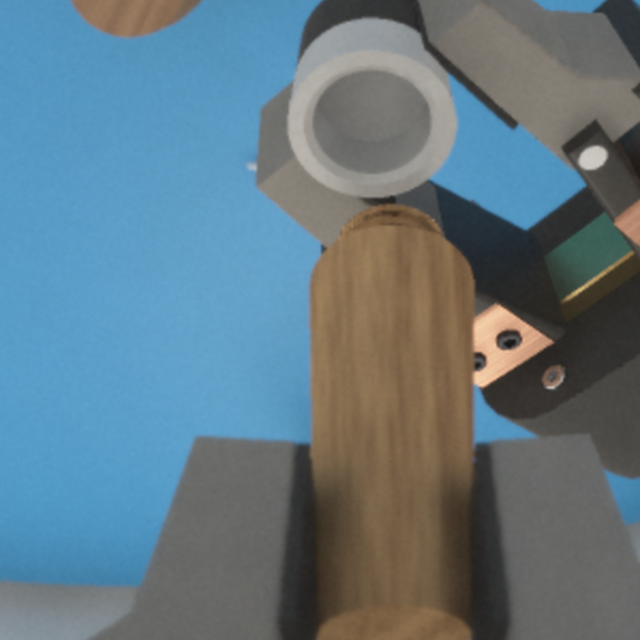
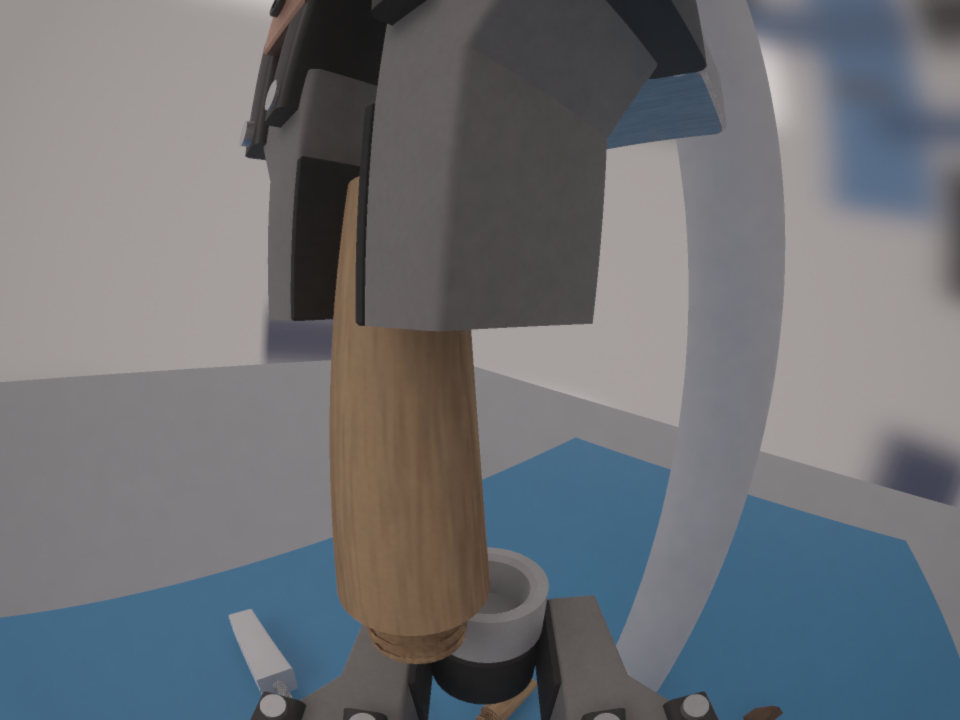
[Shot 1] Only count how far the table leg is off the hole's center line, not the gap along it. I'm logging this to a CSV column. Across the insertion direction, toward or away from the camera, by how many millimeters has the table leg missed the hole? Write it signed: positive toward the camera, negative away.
-19.3
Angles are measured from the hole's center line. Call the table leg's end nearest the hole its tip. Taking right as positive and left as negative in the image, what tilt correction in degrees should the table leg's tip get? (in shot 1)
-2°
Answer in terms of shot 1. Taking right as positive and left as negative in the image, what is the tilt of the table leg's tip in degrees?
2°
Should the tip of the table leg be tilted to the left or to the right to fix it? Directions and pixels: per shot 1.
The tip should be tilted to the left.
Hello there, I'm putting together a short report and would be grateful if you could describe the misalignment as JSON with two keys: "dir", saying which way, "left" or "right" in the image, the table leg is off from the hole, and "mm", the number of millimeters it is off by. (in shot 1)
{"dir": "right", "mm": 2.1}
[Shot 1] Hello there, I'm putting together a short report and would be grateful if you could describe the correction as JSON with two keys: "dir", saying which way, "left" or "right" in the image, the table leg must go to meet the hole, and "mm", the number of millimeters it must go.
{"dir": "left", "mm": 2.1}
